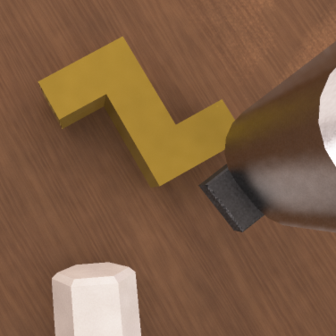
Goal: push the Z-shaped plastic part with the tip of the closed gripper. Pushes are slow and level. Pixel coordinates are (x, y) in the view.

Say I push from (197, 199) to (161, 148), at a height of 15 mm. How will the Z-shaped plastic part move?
It slides along with almost no turn.
